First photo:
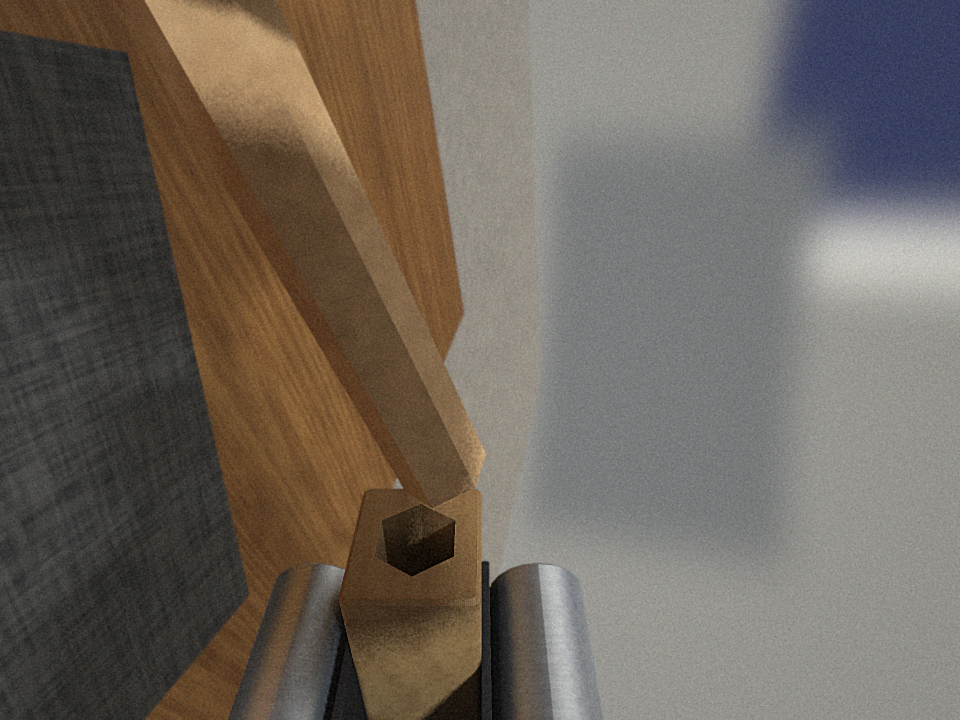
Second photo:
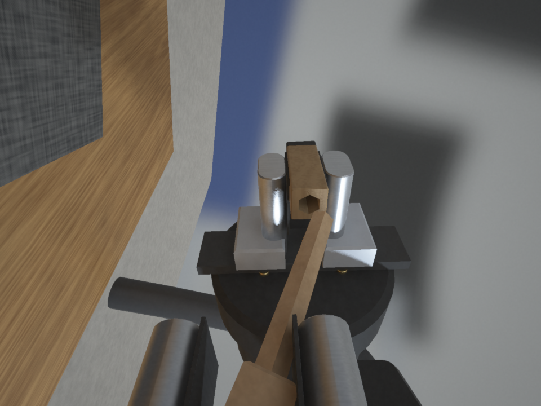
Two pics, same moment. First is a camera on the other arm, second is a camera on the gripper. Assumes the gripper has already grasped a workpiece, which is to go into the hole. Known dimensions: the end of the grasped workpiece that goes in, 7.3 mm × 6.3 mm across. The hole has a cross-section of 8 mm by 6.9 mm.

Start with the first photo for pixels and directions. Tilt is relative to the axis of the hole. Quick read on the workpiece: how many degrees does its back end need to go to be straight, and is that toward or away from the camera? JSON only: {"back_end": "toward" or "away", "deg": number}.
{"back_end": "toward", "deg": 4}
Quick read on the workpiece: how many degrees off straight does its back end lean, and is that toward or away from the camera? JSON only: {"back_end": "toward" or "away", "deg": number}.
{"back_end": "away", "deg": 4}
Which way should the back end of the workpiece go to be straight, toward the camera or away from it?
Toward the camera, by 4°.
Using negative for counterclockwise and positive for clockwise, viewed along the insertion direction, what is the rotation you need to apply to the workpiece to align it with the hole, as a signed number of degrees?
-14°
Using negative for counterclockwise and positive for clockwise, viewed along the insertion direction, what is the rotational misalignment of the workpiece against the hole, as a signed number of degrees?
+14°
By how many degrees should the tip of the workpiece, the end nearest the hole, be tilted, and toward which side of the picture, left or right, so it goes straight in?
19° to the left
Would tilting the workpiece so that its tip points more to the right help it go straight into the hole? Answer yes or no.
no
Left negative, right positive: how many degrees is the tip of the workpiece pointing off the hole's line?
19°
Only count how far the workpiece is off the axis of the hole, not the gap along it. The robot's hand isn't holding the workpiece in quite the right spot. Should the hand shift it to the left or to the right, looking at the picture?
It should shift it to the left.
